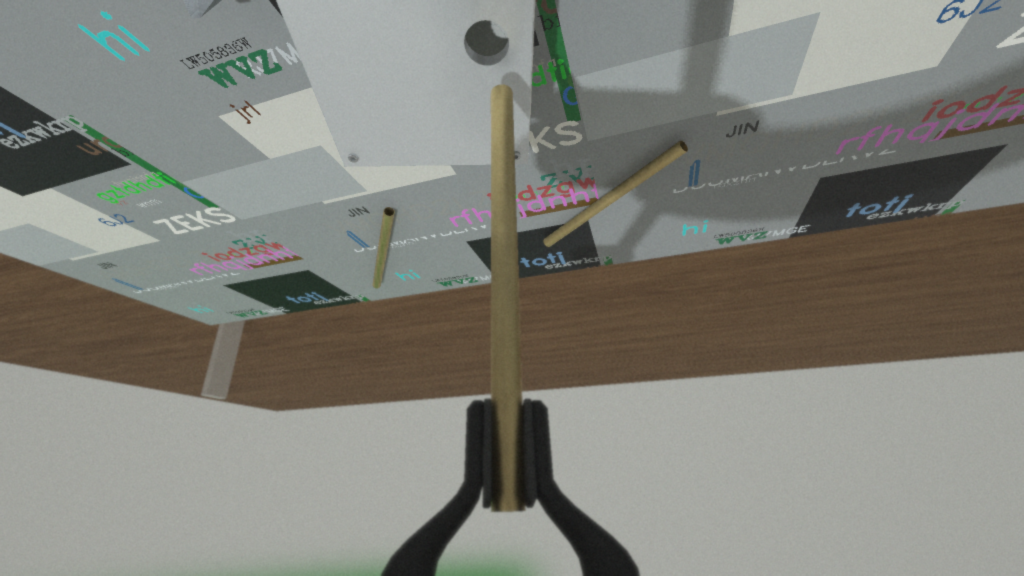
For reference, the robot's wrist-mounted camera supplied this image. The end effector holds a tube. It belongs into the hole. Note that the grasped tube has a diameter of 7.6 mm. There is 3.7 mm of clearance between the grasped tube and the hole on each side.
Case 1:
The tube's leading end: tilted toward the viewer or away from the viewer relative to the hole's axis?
Toward
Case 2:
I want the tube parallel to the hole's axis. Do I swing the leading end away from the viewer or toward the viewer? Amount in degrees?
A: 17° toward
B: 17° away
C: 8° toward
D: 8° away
D
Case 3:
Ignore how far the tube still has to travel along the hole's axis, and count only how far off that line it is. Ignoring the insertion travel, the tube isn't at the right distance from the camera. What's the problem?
It's too far from the camera.
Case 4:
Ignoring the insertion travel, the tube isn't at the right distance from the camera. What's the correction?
Bring it closer to the camera.
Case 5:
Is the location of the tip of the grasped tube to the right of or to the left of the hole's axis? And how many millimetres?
Right, 5.2 mm
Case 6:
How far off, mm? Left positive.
-5.2 mm
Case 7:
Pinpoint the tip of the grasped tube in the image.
[501, 93]
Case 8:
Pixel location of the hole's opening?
[486, 43]
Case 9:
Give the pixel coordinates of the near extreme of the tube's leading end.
[502, 84]
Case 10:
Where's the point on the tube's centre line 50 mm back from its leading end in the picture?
[503, 216]
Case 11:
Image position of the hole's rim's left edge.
[464, 43]
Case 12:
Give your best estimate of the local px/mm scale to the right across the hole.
3.0
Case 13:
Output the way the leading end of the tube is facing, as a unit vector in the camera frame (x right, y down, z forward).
[-0.02, -0.91, 0.42]
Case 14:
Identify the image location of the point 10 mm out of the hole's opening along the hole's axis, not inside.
[486, 60]
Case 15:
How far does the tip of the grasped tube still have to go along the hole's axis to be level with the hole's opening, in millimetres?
12.1 mm
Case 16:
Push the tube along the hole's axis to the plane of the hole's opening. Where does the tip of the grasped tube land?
[501, 73]
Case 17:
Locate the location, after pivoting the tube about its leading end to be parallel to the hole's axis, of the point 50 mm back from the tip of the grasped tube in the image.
[503, 200]
